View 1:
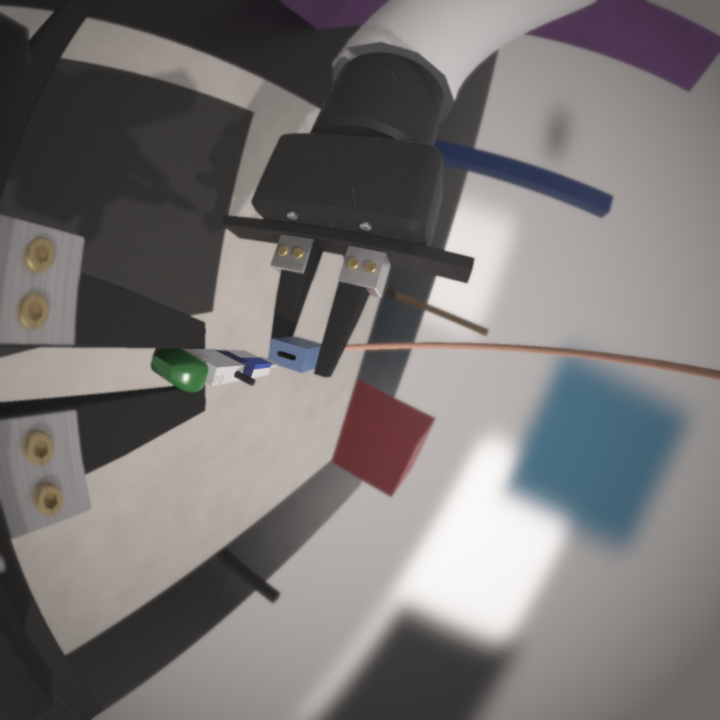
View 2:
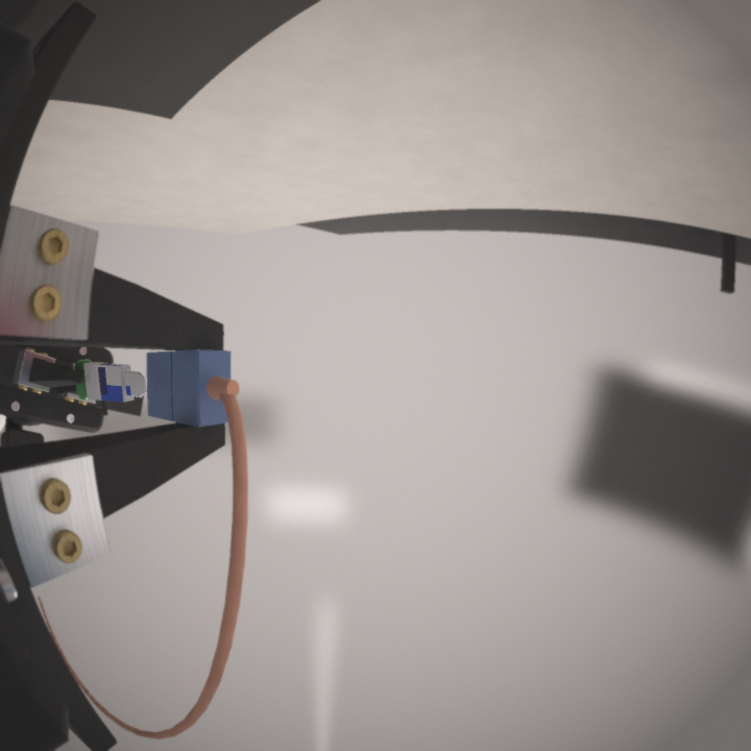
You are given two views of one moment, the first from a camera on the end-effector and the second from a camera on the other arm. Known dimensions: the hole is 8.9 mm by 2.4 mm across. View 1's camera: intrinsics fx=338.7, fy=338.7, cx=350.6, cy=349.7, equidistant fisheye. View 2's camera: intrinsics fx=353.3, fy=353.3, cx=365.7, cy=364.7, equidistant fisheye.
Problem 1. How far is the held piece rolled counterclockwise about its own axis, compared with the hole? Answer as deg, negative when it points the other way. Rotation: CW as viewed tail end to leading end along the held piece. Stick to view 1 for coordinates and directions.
-6.2
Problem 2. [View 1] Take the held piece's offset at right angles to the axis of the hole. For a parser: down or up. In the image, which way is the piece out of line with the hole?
down
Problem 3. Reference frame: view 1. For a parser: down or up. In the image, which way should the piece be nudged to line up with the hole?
up
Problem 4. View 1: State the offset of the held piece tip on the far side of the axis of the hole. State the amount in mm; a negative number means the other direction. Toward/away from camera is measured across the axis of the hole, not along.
0
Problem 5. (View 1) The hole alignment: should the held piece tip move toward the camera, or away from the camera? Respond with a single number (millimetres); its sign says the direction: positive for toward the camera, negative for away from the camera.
0
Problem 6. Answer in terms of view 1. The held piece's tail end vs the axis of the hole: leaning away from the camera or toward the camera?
toward
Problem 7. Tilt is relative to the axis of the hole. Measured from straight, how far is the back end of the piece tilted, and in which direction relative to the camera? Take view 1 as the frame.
2.1°, toward the camera
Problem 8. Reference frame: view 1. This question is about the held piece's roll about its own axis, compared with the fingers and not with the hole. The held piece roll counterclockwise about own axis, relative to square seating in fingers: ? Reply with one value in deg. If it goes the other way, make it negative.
-20.7
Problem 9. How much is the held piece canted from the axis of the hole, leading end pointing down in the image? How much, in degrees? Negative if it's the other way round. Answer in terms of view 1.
4.2
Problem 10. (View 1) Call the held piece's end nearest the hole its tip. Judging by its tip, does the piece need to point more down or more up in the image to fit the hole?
up
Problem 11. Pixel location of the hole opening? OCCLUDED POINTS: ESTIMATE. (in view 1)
(286, 355)
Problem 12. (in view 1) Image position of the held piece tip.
(272, 361)
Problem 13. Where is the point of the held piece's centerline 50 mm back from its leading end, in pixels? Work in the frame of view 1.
(178, 367)
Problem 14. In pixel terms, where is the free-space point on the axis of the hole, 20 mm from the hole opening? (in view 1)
(260, 360)
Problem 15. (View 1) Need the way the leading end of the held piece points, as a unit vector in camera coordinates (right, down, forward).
[0.26, 0.00, 0.97]
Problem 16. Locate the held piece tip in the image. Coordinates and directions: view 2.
(145, 384)
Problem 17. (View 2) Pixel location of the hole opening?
(162, 383)
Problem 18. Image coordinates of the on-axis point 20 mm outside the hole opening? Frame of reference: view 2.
(132, 381)
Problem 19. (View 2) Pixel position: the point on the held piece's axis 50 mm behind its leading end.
(85, 379)
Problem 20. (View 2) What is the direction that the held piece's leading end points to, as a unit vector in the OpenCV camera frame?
[0.93, 0.00, -0.38]
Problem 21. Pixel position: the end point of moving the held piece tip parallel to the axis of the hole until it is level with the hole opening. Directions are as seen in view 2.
(165, 386)
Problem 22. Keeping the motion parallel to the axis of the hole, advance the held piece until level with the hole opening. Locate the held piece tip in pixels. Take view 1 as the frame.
(287, 358)
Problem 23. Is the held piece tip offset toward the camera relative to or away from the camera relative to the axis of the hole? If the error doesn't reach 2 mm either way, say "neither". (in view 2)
neither
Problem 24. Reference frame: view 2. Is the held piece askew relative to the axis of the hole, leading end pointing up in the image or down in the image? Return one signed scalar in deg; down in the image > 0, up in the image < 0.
-0.5
